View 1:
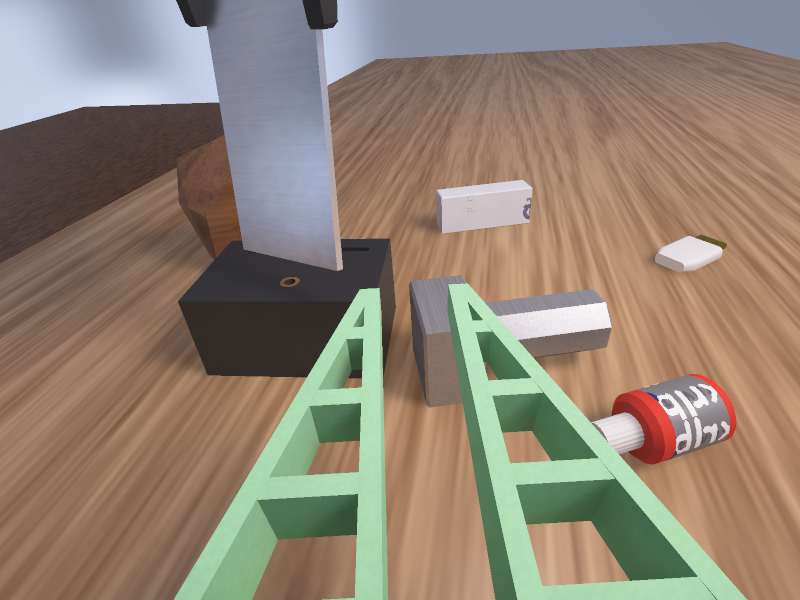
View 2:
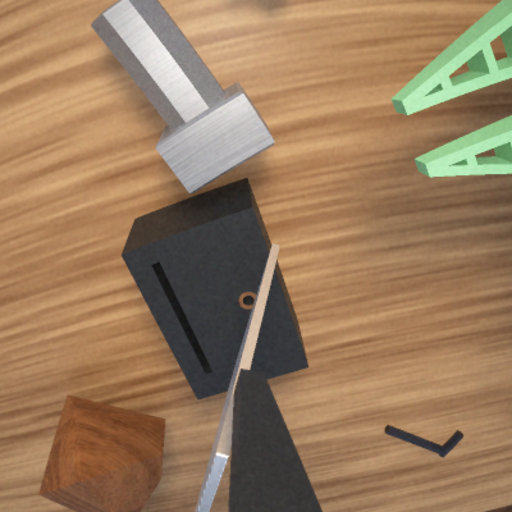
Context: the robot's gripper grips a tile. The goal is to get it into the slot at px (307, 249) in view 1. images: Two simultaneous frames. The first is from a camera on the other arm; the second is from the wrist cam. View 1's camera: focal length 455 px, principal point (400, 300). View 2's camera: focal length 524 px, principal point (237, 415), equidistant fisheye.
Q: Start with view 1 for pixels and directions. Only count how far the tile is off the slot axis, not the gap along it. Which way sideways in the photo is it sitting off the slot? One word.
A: left
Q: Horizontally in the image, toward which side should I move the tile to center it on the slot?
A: The right.
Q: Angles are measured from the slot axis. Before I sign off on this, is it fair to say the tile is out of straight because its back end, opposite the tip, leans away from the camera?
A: Yes
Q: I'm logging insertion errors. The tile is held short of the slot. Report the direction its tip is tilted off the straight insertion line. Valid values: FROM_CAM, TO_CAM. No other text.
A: TO_CAM
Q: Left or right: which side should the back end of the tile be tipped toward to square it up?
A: Left
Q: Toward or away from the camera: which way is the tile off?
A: Toward the camera
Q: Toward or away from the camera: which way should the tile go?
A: Away from the camera
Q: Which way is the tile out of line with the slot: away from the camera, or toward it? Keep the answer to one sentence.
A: It is out of line toward the camera.
